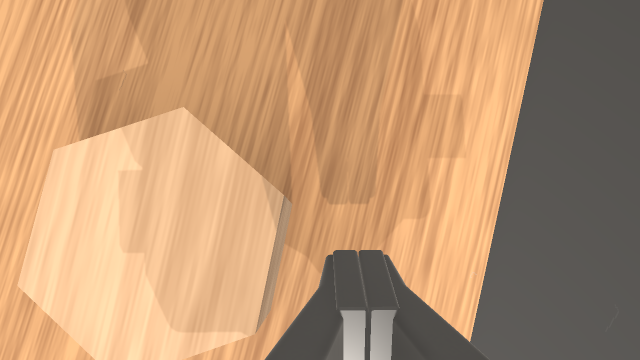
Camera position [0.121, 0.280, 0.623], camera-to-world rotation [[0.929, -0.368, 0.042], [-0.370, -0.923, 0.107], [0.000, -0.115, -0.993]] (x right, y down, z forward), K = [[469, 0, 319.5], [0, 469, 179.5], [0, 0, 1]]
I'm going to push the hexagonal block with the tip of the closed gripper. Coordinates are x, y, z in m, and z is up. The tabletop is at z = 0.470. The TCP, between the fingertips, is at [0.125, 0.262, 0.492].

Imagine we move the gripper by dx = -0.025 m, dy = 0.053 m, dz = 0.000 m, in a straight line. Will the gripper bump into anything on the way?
Yes.

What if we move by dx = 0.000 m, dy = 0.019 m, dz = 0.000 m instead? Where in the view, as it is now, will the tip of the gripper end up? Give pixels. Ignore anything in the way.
[329, 227]

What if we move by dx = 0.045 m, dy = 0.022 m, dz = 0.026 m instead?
[512, 142]

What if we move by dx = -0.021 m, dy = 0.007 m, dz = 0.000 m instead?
[276, 298]

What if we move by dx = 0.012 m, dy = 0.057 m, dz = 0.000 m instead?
[321, 89]
